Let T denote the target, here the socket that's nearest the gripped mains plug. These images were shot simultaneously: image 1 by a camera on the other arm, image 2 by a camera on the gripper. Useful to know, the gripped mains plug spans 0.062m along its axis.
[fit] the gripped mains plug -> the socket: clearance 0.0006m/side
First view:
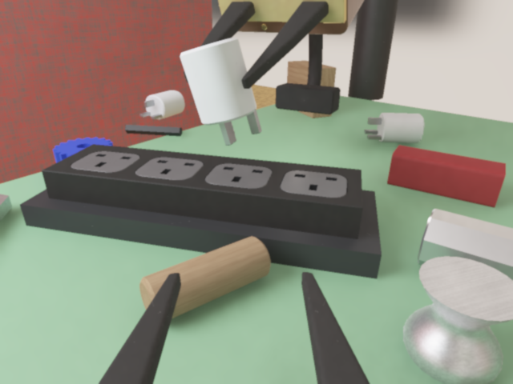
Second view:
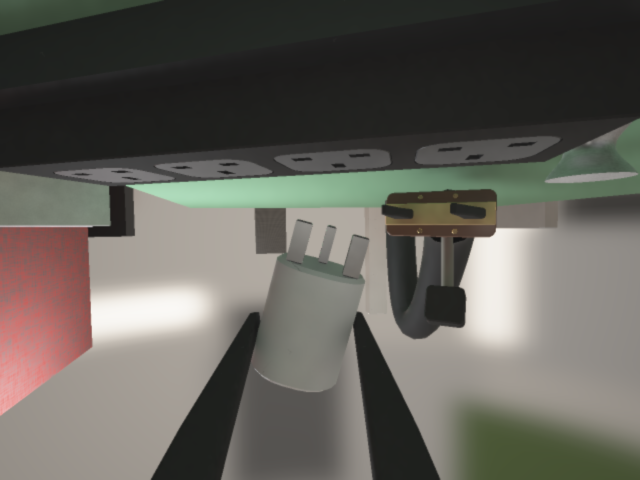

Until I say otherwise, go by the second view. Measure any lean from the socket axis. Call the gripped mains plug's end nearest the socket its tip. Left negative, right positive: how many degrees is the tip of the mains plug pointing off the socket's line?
16°

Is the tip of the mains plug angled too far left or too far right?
Too far right

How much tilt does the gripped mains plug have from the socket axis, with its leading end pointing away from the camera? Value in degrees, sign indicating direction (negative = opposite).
-3

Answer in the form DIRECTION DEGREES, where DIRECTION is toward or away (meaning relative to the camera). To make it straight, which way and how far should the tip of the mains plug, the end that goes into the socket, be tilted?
away 3

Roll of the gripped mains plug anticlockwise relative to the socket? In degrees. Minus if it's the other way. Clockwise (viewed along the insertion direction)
-14
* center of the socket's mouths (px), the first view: (239, 174)
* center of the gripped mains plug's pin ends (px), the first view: (236, 139)
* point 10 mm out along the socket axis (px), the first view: (239, 161)
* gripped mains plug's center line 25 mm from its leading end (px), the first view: (226, 103)
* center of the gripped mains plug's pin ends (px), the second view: (332, 227)
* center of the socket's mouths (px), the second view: (335, 162)
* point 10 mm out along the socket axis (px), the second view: (335, 187)
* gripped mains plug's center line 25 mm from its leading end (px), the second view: (316, 285)
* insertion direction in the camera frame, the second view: [-0.02, -1.00, -0.04]
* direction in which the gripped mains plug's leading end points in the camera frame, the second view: [0.26, -0.96, -0.10]
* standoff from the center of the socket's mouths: 26.0 mm
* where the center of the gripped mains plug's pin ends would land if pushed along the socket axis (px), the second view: (331, 162)
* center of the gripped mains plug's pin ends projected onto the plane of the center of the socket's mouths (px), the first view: (237, 174)

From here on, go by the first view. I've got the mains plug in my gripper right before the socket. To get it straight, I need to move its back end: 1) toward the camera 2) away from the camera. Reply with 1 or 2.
1

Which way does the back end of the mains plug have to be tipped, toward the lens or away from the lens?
Toward the lens
